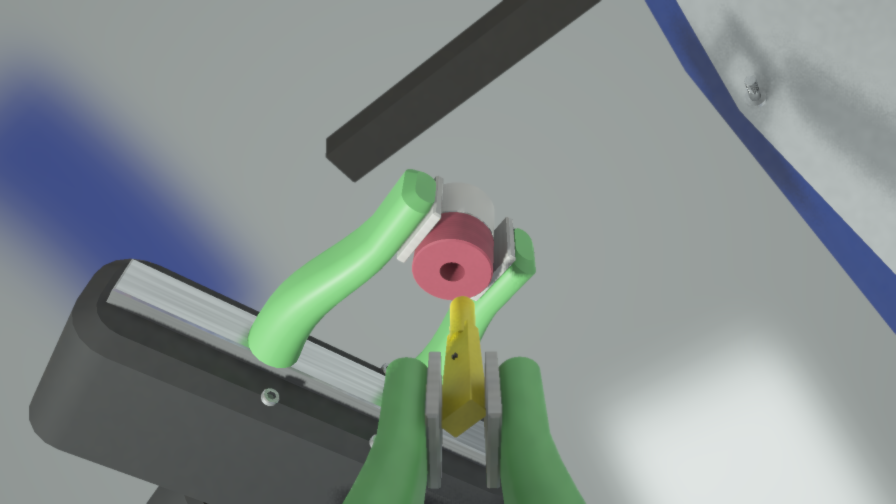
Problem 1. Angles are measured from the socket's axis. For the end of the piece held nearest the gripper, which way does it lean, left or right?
right

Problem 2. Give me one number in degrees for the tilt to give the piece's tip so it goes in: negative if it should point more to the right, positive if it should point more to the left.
-2°

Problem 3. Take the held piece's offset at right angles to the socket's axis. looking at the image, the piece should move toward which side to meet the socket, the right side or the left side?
the left side

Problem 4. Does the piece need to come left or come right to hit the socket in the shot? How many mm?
Left, 3.0 mm

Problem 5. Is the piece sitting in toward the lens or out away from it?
in

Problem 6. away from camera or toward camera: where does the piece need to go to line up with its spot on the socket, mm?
away from camera, 2.2 mm

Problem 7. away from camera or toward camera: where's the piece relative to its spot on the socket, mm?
toward camera, 2.2 mm

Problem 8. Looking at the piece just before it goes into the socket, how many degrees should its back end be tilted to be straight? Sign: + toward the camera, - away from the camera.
-10°
